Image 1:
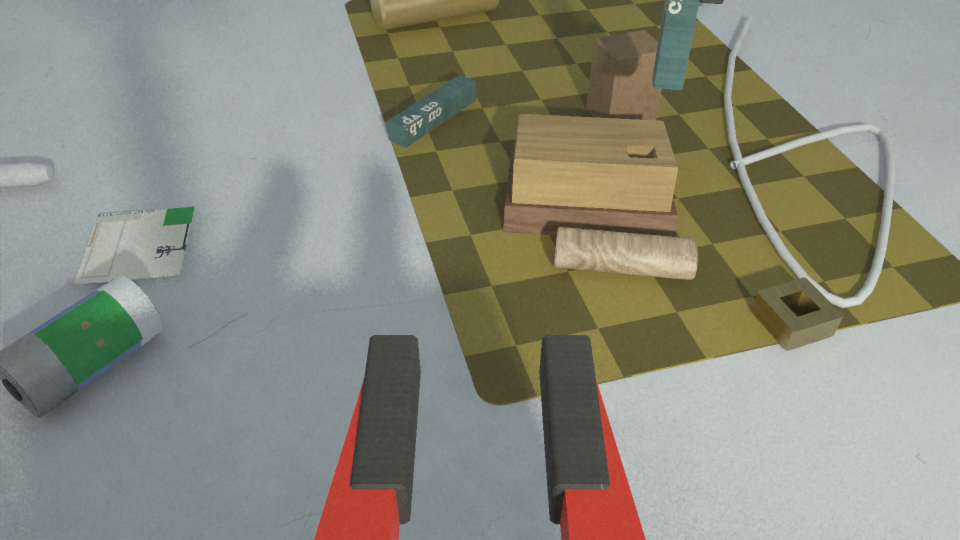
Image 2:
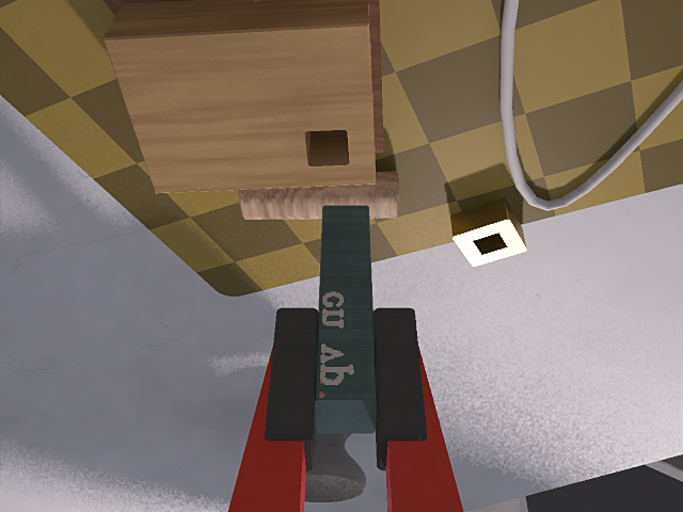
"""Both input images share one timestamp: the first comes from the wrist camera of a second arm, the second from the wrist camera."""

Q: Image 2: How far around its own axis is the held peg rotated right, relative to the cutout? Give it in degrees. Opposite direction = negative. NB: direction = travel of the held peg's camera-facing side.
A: 4
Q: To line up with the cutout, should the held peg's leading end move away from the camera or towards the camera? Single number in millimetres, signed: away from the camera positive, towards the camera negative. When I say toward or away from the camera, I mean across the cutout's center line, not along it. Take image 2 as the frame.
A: -1
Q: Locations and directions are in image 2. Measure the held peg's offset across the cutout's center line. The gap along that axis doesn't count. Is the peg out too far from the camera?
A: Yes
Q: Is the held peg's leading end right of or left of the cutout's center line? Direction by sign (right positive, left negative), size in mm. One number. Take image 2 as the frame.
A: 6
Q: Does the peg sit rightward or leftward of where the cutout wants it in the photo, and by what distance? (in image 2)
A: Rightward, 6 mm
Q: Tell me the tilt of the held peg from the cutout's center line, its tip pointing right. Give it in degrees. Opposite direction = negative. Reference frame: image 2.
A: -1
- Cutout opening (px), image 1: [641, 152]
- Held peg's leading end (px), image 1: [667, 83]
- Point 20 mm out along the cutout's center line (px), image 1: [648, 108]
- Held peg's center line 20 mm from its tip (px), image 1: [675, 35]
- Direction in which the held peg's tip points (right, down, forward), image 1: [-0.03, 0.83, 0.56]
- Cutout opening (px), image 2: [327, 148]
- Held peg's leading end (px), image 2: [345, 223]
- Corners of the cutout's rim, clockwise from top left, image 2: [303, 131], [347, 129], [349, 164], [308, 166]
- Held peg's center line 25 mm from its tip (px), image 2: [345, 293]
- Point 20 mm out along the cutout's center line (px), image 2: [324, 191]
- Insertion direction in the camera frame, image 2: [0.02, -0.69, 0.72]
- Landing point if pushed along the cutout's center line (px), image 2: [347, 152]
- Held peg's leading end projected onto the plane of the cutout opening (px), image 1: [655, 154]
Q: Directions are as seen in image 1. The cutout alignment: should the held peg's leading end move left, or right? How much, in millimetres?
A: 6 mm left
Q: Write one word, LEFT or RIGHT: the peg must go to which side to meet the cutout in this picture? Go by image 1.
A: LEFT
